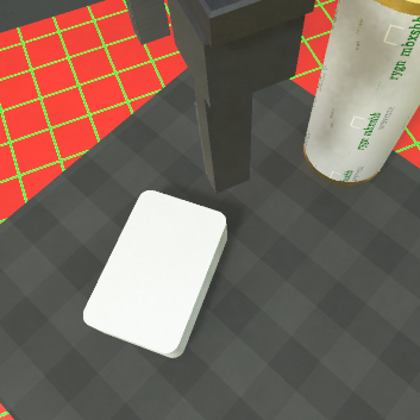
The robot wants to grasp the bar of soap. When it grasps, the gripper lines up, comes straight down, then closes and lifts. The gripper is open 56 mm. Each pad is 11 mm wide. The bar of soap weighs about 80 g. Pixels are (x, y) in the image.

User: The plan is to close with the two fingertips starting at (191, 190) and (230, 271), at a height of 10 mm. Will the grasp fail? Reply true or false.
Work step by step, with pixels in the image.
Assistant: Way in: clear.
The fingers overlap it by 14 mm from their tips.
They meet a corner or a slope.
That's too steep for friction to hold.
Answer: true
